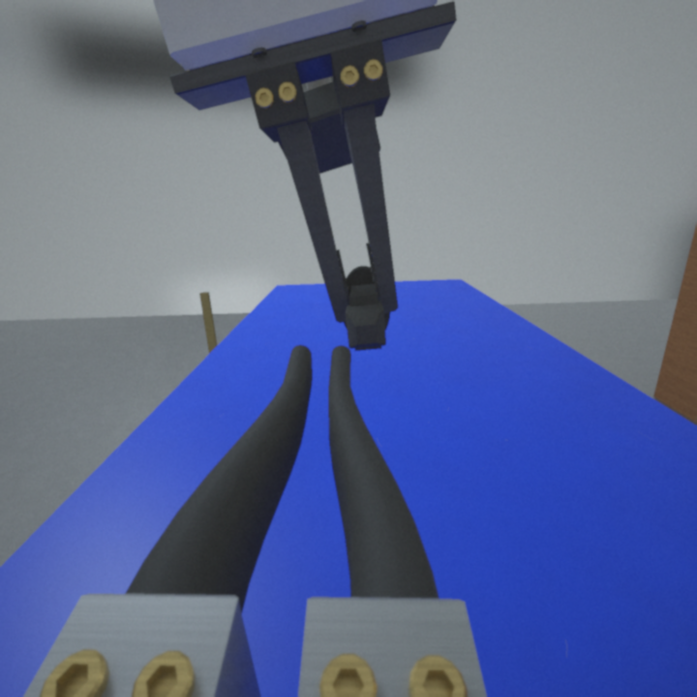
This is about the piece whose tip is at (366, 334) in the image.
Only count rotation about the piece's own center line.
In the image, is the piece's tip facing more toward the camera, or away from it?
Toward

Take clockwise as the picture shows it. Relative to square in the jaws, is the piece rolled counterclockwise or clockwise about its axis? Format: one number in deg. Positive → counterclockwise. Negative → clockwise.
-7

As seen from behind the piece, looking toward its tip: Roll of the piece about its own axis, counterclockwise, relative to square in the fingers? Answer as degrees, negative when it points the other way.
7

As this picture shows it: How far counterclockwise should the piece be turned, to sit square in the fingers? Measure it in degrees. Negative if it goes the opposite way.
7

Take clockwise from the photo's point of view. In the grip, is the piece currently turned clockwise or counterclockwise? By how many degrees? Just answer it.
7° clockwise
